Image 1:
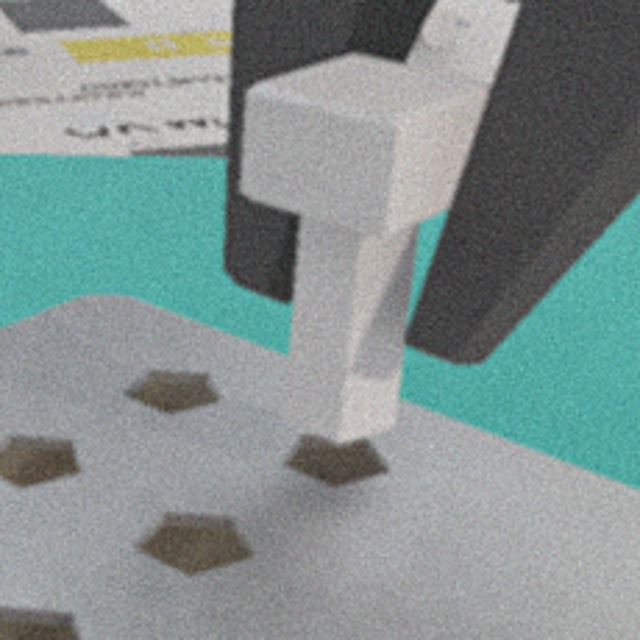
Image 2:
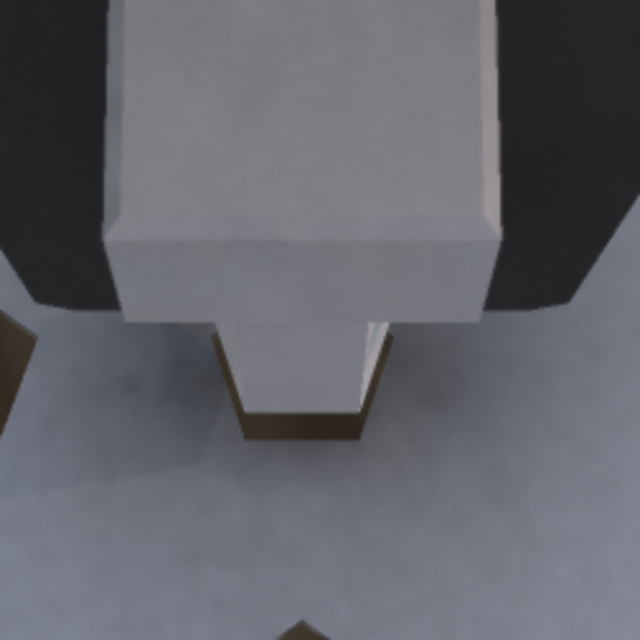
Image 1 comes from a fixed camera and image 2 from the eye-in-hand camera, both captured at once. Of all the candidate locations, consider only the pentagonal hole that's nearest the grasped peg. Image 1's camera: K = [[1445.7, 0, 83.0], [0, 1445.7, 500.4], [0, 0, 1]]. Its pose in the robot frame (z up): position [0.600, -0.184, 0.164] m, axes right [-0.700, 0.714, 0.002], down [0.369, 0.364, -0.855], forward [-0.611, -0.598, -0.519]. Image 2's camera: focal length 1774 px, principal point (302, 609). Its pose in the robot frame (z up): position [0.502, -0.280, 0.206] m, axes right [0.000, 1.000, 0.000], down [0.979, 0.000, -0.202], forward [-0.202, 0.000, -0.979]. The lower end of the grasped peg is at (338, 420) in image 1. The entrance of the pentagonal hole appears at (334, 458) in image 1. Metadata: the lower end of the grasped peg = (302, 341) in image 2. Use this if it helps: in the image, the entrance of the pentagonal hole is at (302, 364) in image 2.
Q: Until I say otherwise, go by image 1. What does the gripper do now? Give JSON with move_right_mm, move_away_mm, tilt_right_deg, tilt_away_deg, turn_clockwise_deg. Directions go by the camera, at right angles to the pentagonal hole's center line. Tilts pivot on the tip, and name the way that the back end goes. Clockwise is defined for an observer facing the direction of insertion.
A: {"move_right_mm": 0.1, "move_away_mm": 0.2, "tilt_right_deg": 0, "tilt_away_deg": 0, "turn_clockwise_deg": 0}
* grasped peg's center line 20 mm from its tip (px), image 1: (352, 281)
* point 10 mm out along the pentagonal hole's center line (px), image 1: (341, 393)
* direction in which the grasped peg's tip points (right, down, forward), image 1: [0.00, 0.85, 0.52]
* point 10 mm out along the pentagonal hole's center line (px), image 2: (302, 320)
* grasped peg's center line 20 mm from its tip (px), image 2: (302, 238)
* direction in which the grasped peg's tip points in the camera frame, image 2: [0.00, 0.20, 0.98]
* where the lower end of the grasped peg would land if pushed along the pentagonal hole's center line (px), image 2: (302, 367)
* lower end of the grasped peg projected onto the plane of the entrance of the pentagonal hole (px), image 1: (334, 459)
